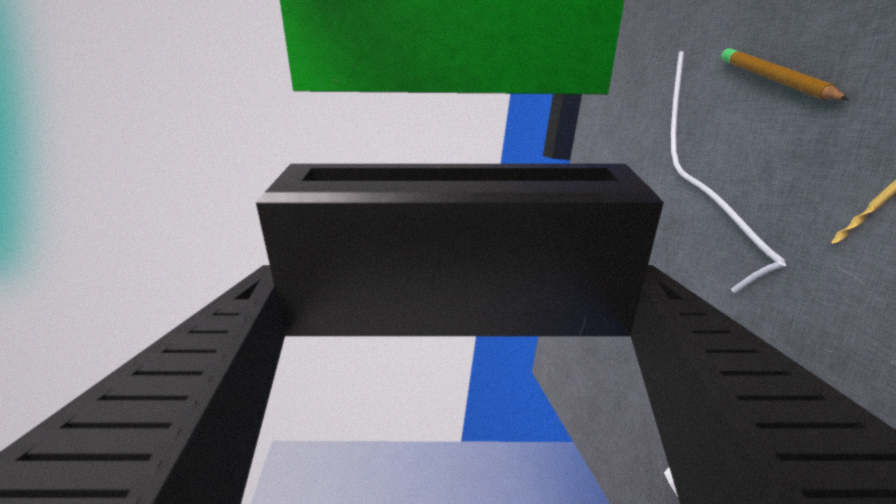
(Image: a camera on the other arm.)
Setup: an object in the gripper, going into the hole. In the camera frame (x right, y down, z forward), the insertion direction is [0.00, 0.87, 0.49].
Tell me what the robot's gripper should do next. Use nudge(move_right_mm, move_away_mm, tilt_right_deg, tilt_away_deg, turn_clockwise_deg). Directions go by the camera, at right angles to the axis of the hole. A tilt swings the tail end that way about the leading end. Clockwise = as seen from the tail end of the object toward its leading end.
nudge(1.8, -6.6, -1, -1, 0)
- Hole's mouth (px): (459, 174)
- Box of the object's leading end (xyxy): [292, 86, 608, 94]
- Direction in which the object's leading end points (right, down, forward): [-0.01, 0.88, 0.48]
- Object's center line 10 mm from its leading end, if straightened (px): (451, 32)
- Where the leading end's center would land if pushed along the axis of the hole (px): (450, 163)
